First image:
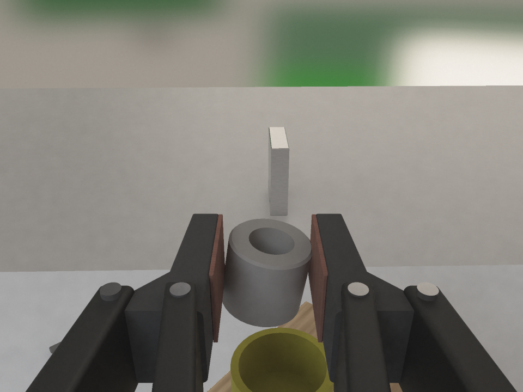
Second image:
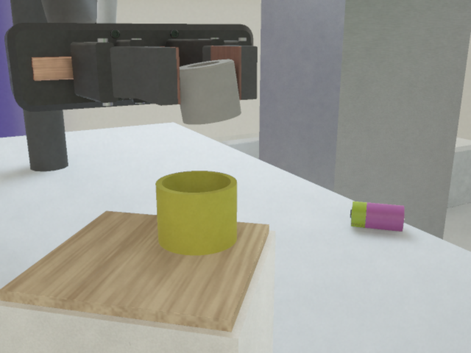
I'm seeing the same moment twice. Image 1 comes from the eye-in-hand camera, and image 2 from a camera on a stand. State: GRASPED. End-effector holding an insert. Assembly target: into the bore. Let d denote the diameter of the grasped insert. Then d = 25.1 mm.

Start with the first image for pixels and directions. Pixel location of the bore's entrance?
(282, 364)

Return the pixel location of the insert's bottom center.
(260, 297)

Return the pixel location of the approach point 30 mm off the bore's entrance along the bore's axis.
(284, 295)

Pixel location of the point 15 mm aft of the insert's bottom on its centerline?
(268, 259)

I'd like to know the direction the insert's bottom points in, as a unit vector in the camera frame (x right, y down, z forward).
[-0.15, 0.86, 0.48]

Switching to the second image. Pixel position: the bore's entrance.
(196, 181)

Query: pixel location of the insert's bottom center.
(212, 117)

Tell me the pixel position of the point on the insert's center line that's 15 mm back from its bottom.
(206, 81)

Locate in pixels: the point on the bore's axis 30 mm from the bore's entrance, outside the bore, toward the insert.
(194, 113)

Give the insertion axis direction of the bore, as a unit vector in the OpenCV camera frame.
[0.00, 0.96, 0.28]

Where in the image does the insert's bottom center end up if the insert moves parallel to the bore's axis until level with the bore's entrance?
(213, 180)

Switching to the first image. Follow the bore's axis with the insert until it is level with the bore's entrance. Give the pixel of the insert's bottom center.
(260, 361)

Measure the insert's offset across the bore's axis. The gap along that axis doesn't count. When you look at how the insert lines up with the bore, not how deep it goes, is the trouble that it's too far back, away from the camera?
Yes

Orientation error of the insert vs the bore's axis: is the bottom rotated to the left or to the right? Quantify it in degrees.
left, 8°
